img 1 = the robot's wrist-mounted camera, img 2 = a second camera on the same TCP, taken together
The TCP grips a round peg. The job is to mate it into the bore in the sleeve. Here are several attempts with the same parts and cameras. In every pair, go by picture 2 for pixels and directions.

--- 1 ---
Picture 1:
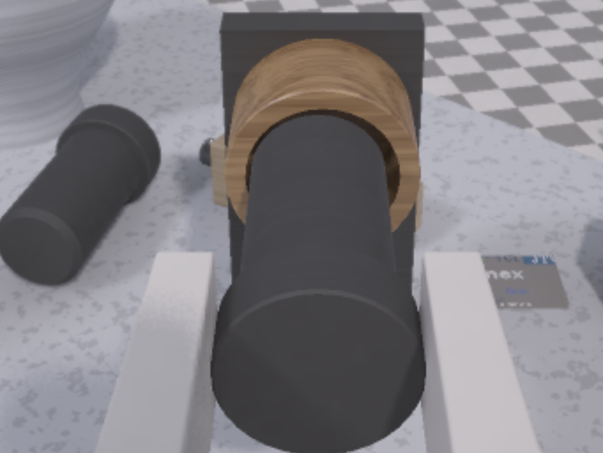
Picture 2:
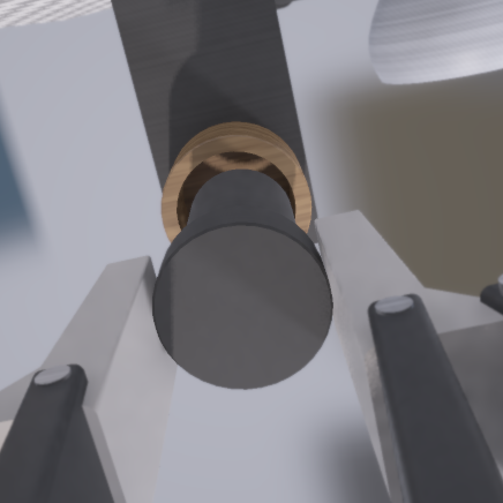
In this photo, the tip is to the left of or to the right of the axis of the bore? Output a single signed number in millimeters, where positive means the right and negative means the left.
+1.4
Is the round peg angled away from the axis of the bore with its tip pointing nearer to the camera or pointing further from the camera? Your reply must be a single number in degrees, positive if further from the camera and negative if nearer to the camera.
0
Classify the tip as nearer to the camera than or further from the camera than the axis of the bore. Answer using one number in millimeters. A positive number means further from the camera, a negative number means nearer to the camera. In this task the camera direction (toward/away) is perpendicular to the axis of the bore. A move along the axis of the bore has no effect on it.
+1.8
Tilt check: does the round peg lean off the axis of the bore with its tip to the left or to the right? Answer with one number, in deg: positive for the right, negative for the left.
0
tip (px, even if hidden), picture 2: (241, 217)
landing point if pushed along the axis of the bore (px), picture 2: (241, 217)

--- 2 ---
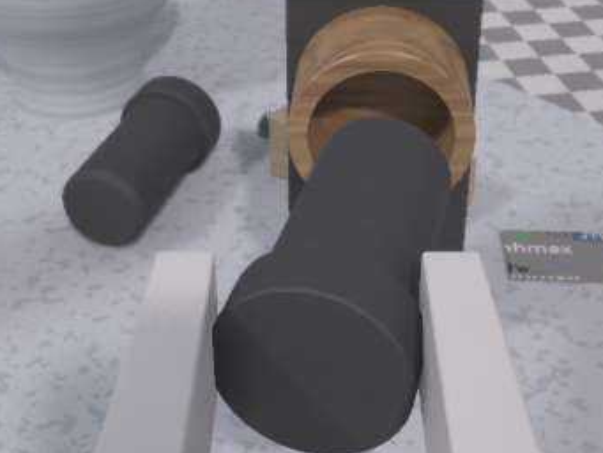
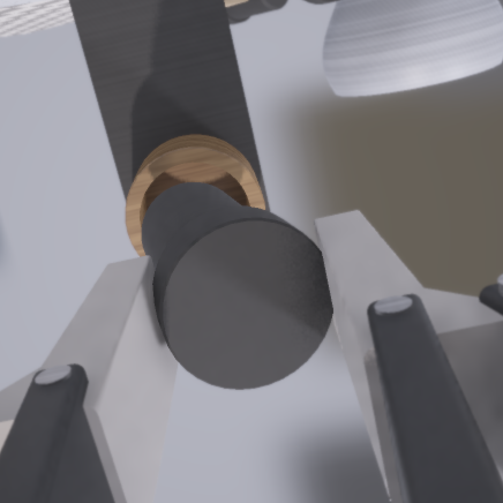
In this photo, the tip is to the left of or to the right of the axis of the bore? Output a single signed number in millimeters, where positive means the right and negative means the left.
-1.1
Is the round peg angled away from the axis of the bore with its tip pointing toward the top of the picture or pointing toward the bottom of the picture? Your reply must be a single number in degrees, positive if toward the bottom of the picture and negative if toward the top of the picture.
+3
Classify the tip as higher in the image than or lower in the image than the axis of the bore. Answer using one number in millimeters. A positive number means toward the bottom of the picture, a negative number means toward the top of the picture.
+0.2
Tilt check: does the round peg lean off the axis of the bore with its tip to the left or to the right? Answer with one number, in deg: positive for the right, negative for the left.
-11
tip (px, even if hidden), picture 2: (191, 231)
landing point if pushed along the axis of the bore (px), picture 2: (192, 217)
